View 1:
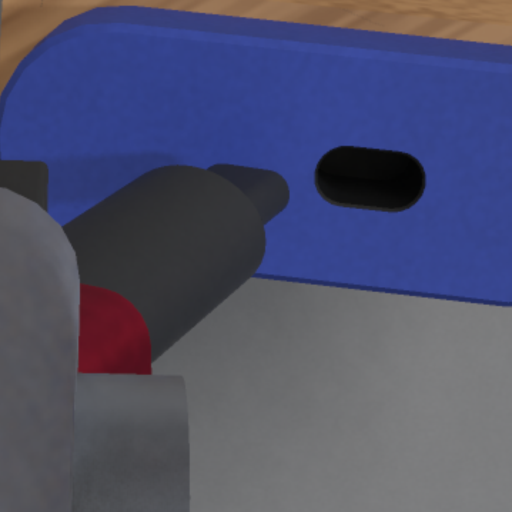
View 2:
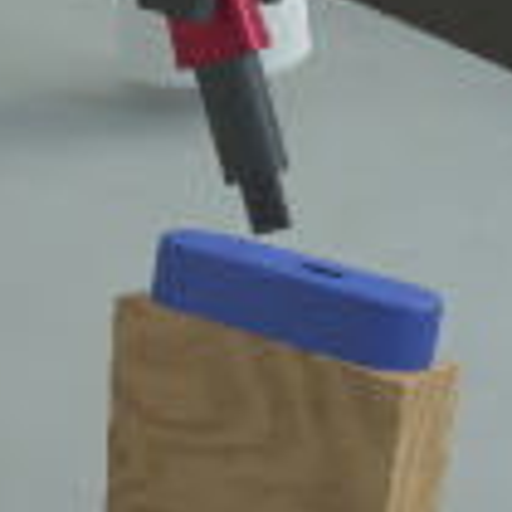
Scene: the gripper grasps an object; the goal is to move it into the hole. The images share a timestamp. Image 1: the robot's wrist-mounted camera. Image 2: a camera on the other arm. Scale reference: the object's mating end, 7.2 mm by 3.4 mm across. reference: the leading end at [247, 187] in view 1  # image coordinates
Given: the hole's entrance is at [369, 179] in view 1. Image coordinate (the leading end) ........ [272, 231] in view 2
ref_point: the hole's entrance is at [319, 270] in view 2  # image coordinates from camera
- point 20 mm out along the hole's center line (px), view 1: [394, 254]
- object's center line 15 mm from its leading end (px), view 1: [153, 258]
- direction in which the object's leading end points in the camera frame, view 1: [0.50, -0.41, 0.77]
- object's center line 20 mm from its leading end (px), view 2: [240, 115]
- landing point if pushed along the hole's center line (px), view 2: [268, 257]
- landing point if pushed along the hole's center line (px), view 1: [247, 173]

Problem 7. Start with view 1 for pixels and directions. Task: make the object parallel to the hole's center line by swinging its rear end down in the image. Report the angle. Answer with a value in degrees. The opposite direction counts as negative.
-6

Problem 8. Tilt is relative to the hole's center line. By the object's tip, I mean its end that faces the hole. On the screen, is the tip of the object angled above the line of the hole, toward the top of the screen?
Yes

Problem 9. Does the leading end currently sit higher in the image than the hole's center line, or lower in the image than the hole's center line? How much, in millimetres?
0 mm

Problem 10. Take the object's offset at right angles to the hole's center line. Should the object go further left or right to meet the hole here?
right

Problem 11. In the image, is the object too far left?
Yes

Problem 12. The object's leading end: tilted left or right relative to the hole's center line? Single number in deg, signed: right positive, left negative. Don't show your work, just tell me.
24

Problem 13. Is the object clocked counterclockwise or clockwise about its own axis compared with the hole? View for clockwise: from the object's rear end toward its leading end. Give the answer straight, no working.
counterclockwise

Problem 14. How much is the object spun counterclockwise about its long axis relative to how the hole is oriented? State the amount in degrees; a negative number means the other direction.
6

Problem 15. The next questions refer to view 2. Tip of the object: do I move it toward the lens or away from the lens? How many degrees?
Away from the lens, 4°

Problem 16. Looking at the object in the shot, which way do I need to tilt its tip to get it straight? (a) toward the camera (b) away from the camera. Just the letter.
b
